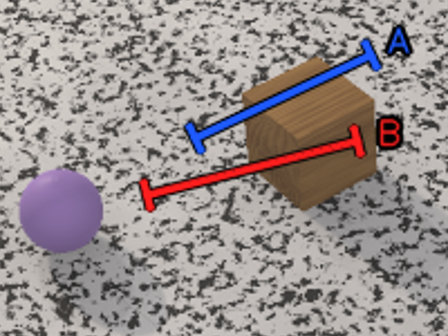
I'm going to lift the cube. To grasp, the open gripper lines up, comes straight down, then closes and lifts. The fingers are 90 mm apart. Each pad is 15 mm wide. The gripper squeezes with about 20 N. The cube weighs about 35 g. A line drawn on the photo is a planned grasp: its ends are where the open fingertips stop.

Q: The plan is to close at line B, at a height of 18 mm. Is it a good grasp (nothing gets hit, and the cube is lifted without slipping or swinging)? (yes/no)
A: no
